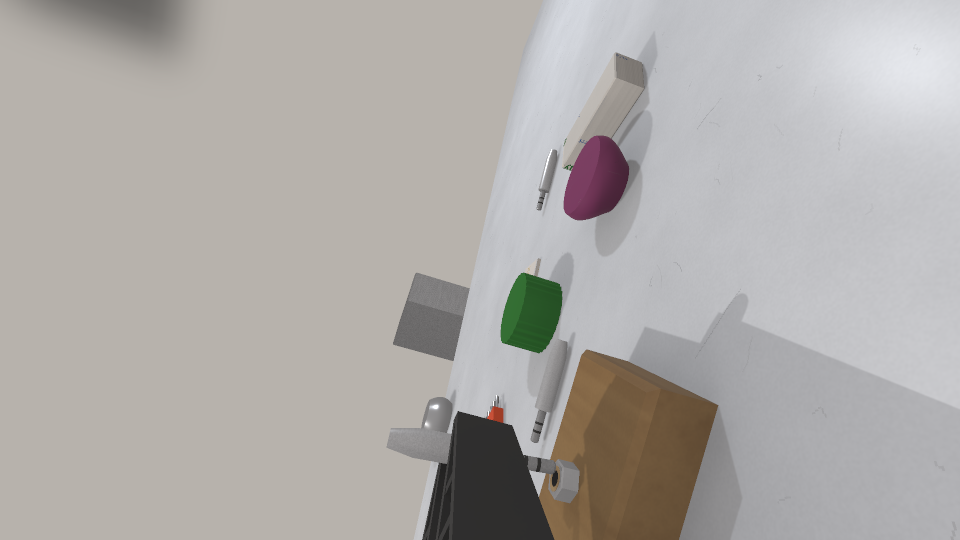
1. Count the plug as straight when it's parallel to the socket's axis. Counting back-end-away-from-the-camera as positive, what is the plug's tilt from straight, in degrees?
4 degrees

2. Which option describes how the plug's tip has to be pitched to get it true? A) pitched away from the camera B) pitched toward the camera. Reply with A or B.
A

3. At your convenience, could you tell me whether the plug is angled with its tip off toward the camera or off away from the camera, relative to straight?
Toward

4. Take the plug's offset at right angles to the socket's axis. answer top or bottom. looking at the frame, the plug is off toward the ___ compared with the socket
top

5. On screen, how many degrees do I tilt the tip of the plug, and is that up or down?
3°, down

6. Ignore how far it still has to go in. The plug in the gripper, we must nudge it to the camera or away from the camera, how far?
Away from the camera, 3 mm.

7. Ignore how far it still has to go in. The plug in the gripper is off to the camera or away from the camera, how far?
To the camera, 3 mm.

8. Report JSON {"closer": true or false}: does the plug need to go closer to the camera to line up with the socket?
{"closer": false}
